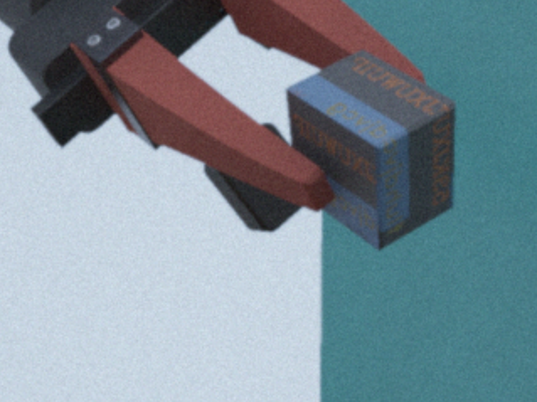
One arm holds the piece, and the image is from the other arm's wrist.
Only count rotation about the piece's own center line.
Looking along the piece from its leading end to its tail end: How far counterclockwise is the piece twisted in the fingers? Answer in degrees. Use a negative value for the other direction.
-18
